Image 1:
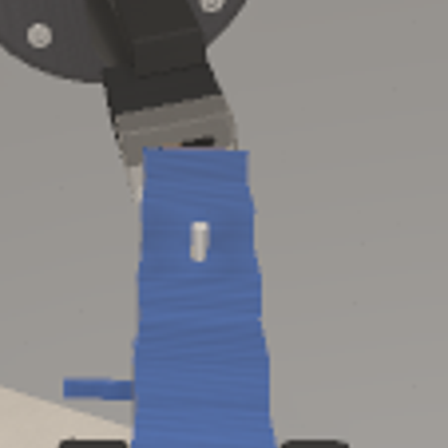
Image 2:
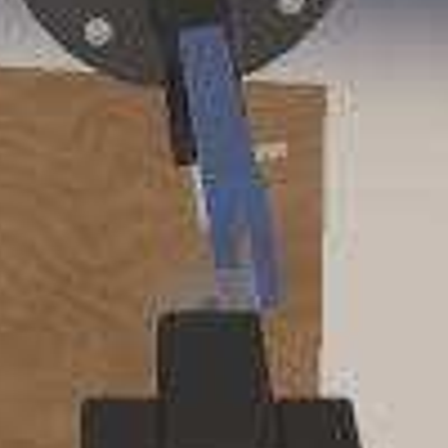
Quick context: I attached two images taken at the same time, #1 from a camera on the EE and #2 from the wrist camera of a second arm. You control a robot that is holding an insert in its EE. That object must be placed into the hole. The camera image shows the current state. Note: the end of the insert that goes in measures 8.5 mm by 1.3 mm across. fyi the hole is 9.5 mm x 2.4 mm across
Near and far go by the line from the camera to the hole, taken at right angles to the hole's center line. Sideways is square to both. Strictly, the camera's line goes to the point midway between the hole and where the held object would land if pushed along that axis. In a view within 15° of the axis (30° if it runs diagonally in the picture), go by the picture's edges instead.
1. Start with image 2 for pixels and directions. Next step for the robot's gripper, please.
Swing the insert's tail end 10° closer to the camera, pivoting on its tip. Roll it 10° counterclockwise, as seen from its tail end. Move the insert 4.8 mm left. Then push it straight in.
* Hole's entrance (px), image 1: [181, 151]
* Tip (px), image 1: [194, 150]
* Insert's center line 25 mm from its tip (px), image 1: [197, 252]
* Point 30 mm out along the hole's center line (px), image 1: [224, 262]
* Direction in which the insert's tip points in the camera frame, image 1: [0.04, -0.47, 0.88]
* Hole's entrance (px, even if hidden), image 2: [203, 339]
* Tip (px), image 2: [248, 271]
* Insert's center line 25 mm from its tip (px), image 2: [228, 175]
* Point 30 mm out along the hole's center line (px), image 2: [188, 168]
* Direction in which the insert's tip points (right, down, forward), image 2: [0.00, 0.29, -0.96]
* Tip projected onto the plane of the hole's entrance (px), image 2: [256, 332]
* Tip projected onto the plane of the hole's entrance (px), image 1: [182, 119]
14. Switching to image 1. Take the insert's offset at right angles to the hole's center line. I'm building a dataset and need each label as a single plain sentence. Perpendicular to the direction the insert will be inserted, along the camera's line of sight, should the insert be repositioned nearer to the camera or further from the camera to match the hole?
It should be repositioned further from the camera.
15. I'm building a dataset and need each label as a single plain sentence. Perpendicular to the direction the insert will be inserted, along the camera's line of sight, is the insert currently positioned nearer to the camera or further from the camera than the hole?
It is positioned nearer to the camera.
